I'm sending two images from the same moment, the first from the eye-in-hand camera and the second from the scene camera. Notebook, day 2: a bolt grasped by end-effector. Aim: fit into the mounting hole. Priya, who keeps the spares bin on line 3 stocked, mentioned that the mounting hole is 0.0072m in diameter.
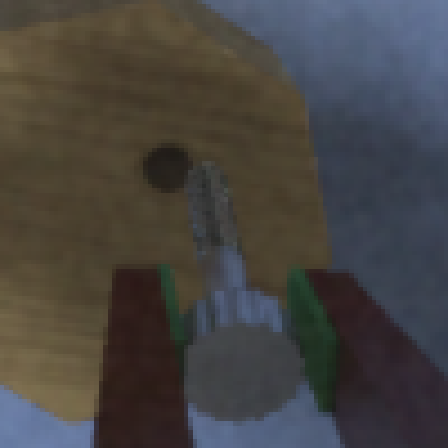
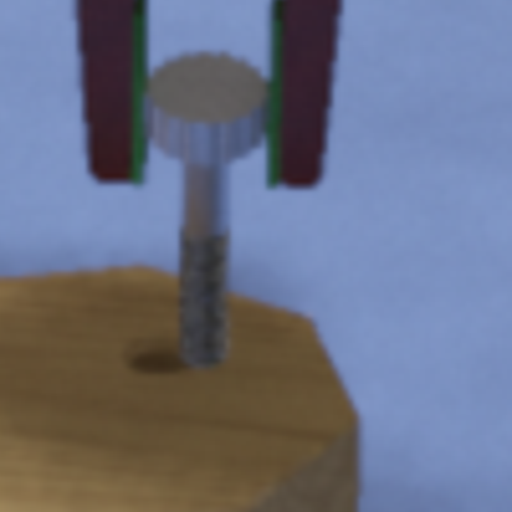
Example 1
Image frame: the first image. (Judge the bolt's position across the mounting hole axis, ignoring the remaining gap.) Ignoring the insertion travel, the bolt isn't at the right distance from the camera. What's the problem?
It's too far from the camera.
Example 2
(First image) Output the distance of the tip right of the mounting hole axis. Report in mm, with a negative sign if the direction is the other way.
4.9
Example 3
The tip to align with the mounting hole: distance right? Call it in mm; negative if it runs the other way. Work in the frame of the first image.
-4.9
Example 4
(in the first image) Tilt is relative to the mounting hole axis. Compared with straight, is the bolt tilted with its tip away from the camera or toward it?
It's tilted with its tip toward the camera.
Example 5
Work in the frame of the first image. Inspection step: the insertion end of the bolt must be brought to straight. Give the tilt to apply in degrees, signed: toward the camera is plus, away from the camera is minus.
-11°
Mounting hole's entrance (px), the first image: [168, 171]
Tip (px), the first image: [206, 180]
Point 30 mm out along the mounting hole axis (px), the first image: [183, 257]
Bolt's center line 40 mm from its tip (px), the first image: [239, 370]
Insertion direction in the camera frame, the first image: [0.01, -0.26, 0.97]
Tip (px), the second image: [203, 354]
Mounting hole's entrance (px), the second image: [160, 355]
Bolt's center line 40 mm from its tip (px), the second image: [206, 90]
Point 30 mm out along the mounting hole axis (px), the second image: [159, 133]
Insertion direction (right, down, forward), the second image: [-0.01, 0.91, 0.42]
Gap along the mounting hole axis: 0.7 mm
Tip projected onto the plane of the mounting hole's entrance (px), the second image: [203, 359]
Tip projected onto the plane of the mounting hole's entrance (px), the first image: [205, 178]
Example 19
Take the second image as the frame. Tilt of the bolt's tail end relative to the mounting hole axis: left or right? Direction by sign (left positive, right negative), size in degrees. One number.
0
